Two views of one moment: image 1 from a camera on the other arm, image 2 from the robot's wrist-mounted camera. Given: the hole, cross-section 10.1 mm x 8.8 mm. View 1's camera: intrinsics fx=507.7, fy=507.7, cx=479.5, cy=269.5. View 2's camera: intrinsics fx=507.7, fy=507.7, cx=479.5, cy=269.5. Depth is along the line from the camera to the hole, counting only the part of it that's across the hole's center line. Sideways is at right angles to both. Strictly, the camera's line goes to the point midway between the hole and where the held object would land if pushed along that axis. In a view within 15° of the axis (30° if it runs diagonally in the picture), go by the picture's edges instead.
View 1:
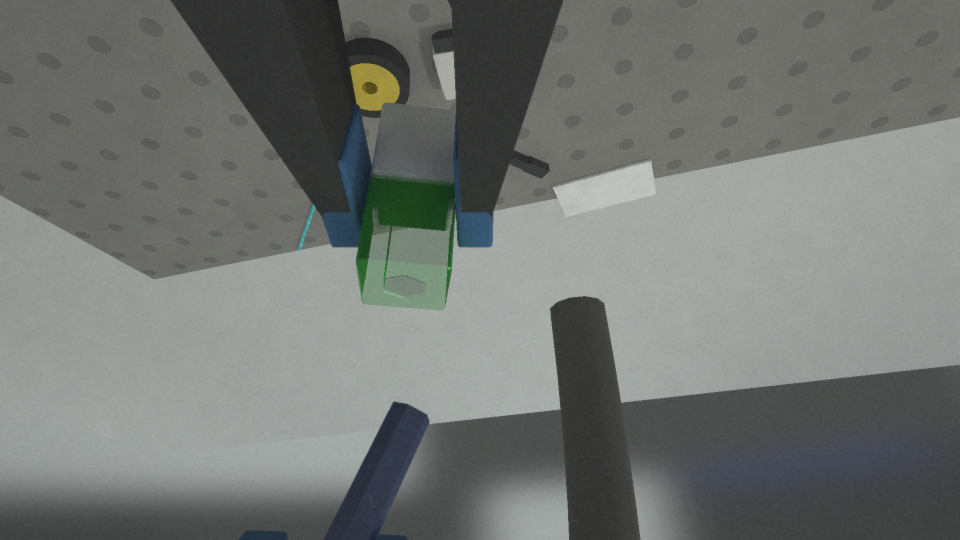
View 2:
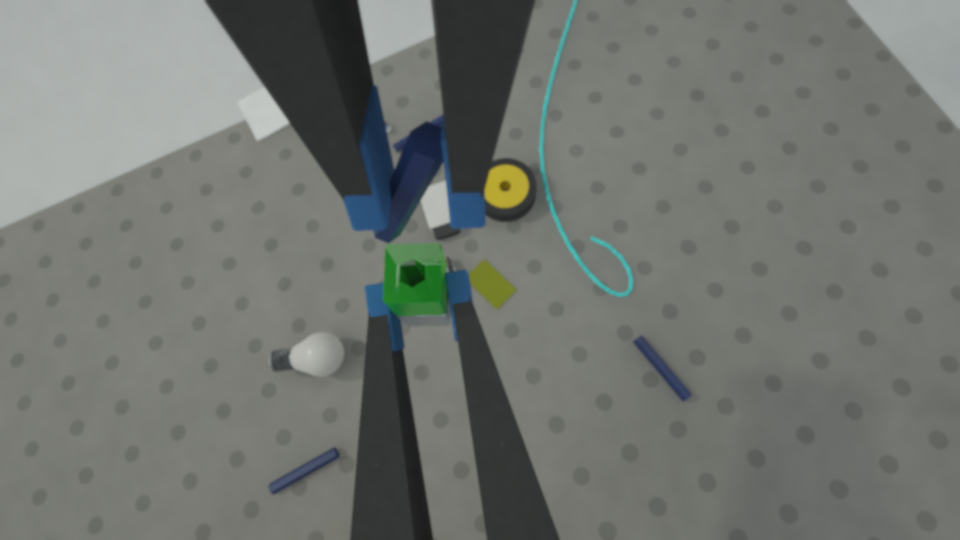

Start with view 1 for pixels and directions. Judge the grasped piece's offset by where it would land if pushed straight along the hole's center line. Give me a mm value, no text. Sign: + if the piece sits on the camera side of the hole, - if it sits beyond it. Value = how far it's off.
-5.9

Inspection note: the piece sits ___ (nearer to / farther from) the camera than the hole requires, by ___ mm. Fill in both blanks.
Farther from, 5.9 mm

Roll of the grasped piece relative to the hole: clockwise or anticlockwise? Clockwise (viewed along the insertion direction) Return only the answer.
Anticlockwise

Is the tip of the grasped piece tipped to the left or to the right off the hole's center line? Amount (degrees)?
21 degrees right

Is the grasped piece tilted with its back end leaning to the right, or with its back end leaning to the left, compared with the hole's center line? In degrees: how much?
21 degrees left
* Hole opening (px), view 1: (403, 287)
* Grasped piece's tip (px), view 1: (411, 411)
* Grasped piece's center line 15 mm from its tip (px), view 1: (376, 484)
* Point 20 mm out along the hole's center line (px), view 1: (393, 377)
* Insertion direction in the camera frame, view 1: [0.02, -0.87, 0.50]
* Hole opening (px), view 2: (412, 272)
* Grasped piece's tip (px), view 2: (386, 229)
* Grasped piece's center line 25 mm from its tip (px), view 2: (402, 196)
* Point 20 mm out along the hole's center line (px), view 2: (402, 254)
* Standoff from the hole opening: 25.0 mm
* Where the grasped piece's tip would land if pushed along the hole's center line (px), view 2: (400, 255)
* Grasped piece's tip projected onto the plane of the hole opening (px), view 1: (421, 301)

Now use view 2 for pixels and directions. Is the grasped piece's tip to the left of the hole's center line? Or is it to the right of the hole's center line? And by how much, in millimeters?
0.7 mm left
